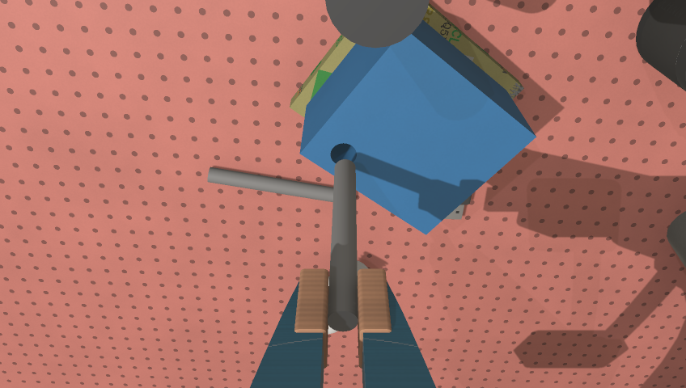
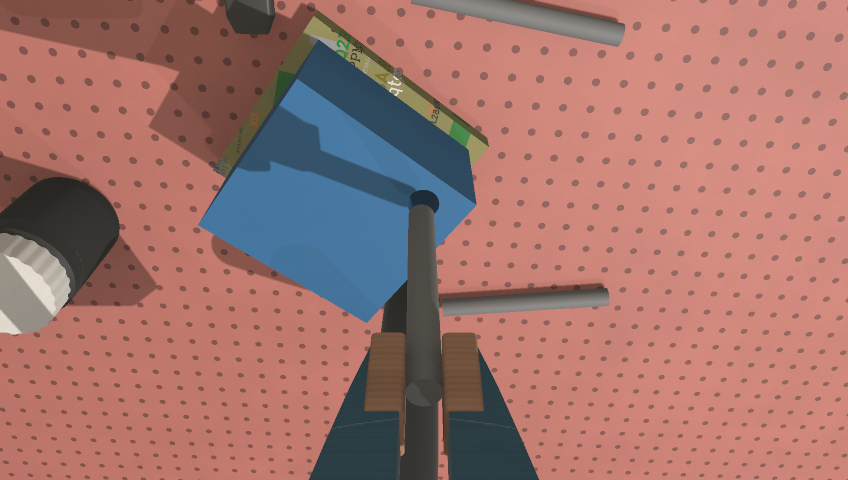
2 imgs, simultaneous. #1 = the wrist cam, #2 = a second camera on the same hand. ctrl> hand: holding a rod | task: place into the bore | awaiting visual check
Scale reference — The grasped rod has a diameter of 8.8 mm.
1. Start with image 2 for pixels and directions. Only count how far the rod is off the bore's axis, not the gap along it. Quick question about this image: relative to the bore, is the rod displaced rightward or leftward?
It's displaced leftward.

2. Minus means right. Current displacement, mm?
0.6 mm

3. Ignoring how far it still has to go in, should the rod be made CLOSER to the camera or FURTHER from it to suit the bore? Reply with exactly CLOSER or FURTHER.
FURTHER

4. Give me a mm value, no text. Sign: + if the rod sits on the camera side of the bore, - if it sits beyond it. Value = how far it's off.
0.8

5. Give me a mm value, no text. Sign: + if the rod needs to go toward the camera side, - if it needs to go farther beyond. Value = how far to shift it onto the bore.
-0.8
